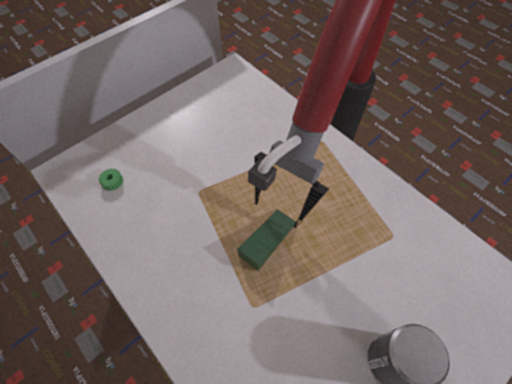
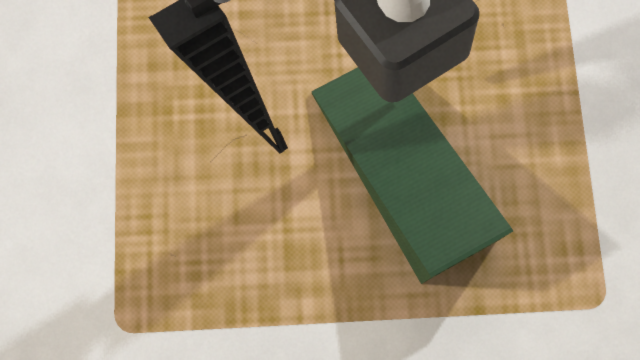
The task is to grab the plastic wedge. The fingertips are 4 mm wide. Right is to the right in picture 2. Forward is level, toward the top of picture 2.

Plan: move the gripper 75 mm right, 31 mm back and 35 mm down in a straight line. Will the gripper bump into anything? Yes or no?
Yes
